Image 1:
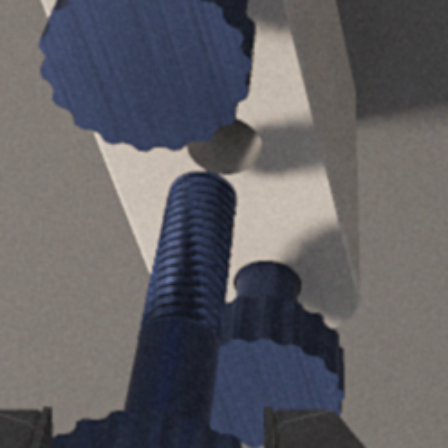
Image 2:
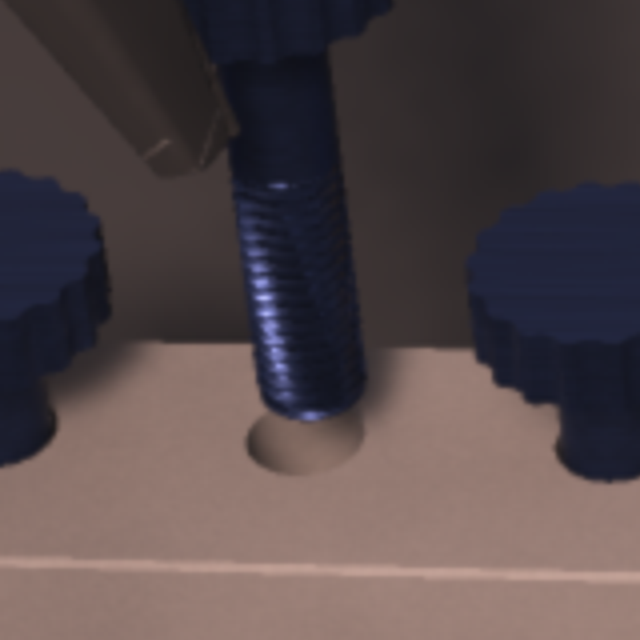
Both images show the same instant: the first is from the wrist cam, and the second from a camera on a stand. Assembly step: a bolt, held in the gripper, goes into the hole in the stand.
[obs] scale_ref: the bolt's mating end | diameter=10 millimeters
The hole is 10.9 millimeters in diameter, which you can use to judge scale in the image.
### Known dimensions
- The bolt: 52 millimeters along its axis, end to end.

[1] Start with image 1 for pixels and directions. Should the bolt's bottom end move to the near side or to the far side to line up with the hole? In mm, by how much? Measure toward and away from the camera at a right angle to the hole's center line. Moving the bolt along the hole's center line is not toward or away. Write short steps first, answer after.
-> Image 1: tip at (203, 195), hole at (223, 145)
Image 2: tip at (313, 389), hole at (305, 437)
Let g be the gap along the axis, d the offset away from image 1's camera, and s the offset to the right in image 1
s ≈ -1.8 mm
In image 1 it looks 7.2 mm out along the axis: 0.64 g + 0.77 d + 0.01 s = 7.2
In image 2 it looks 4.2 mm out along the axis: 0.78 g - 0.36 d + 0.51 s = 4.2
Solving: g = 7.9 mm, d = 2.8 mm
Answer: 2.8 mm to the near side
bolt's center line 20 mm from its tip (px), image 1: (185, 305)
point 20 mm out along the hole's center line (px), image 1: (209, 245)
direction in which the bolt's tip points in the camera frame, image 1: [0.08, -0.56, 0.83]
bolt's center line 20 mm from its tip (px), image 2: (291, 211)
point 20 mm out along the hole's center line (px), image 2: (283, 263)
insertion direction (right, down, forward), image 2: [0.01, 0.81, 0.58]
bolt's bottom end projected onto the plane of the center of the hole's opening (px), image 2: (321, 457)
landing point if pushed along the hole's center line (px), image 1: (208, 158)
